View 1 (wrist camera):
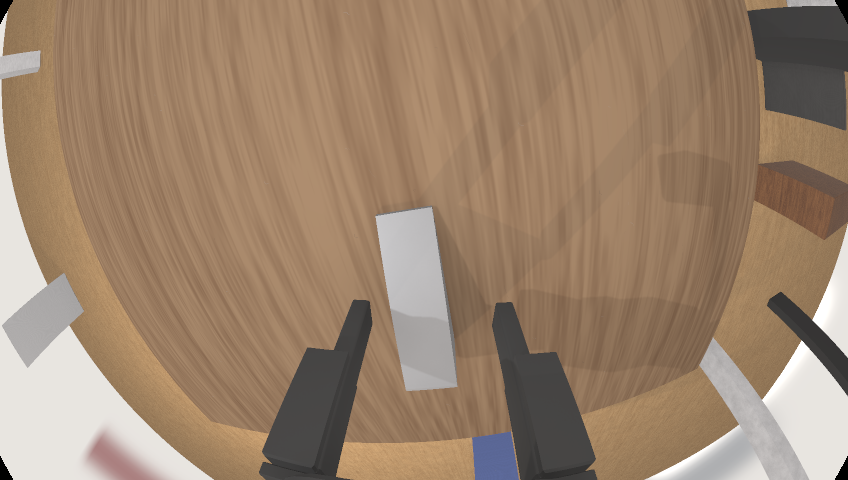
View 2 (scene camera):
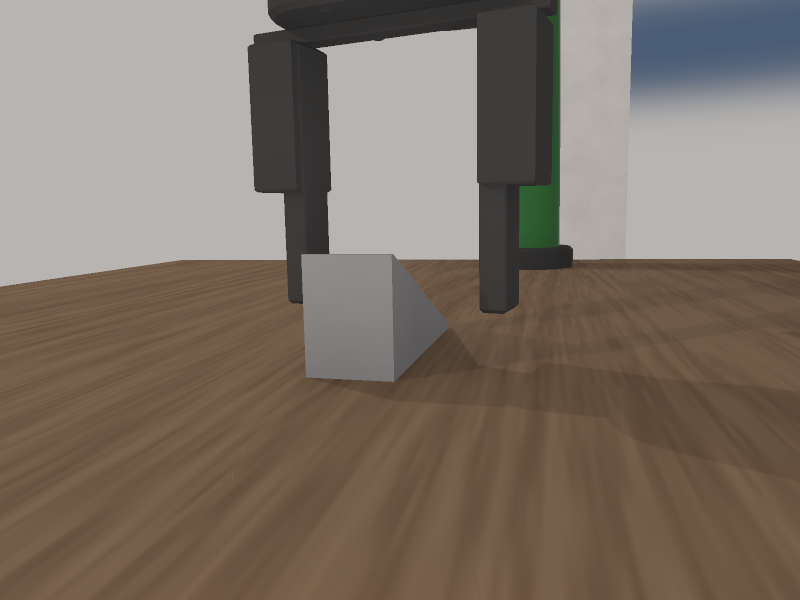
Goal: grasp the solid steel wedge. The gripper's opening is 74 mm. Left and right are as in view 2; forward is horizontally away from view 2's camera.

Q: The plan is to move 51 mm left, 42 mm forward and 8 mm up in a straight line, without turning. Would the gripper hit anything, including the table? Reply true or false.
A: true
